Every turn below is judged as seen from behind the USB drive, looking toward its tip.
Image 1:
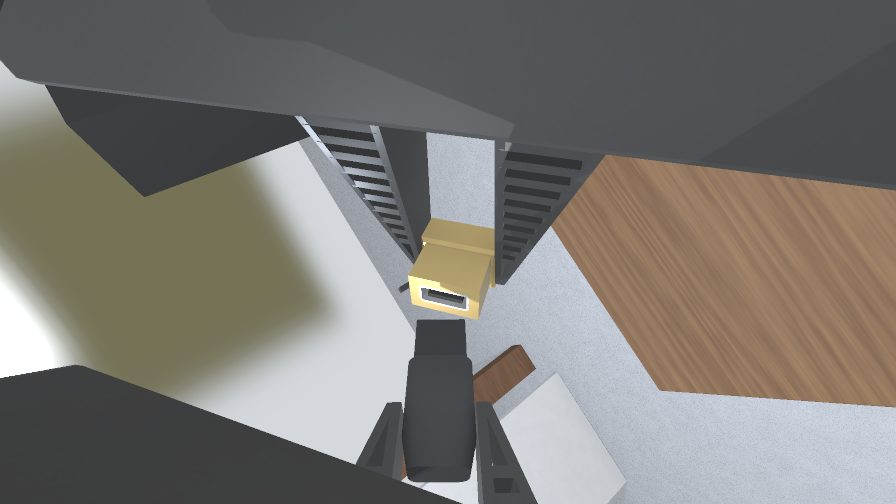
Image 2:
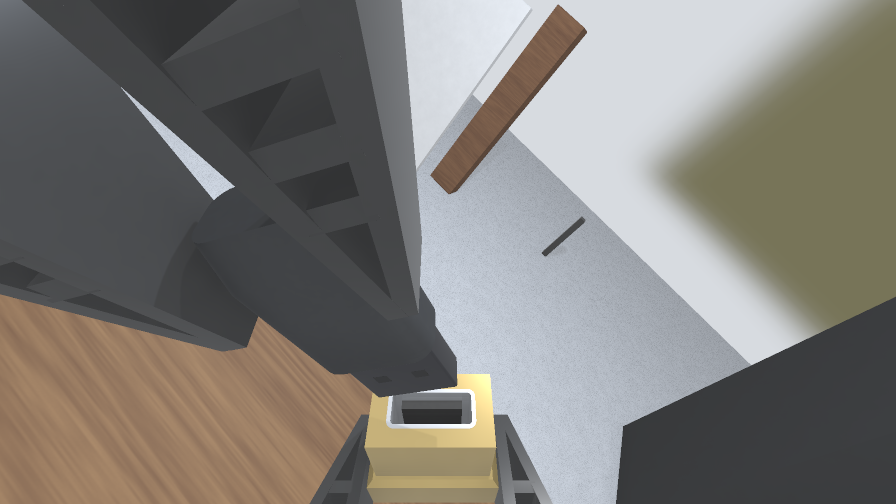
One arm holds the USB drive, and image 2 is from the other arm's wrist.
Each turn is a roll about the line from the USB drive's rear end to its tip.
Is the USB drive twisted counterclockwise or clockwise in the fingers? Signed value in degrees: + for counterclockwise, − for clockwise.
0
